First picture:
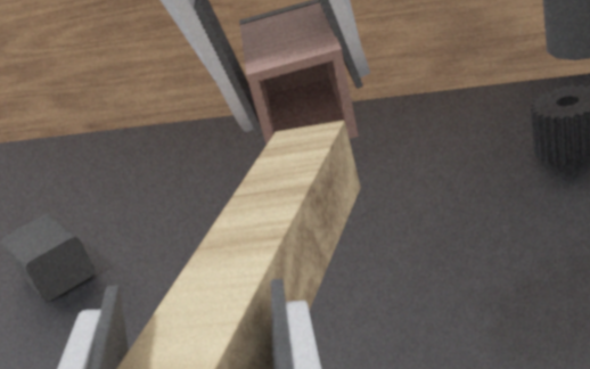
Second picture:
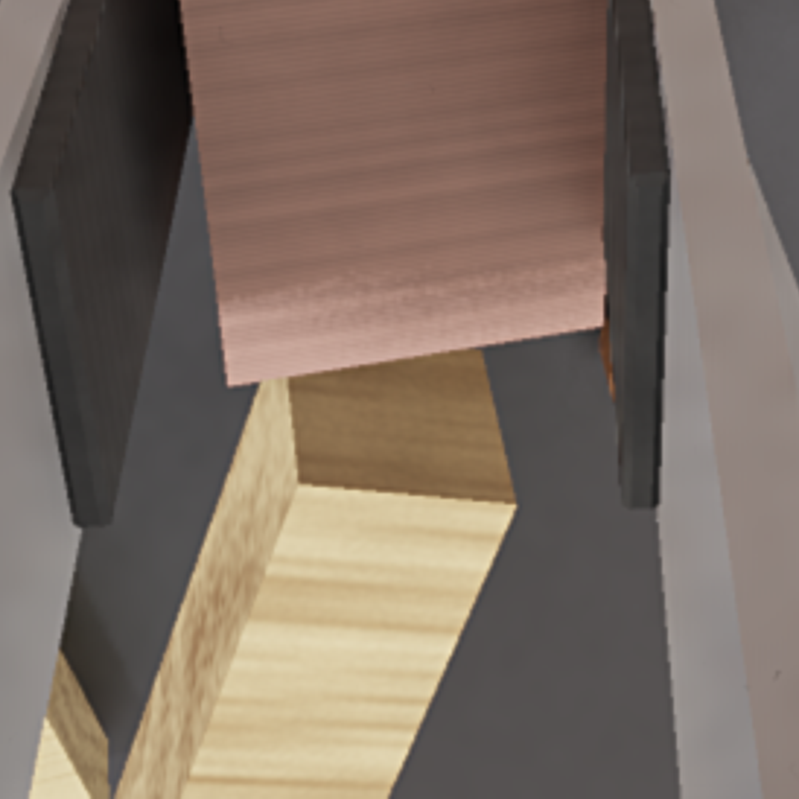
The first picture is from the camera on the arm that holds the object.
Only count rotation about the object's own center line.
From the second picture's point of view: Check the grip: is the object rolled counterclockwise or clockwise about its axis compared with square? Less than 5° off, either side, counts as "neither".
clockwise
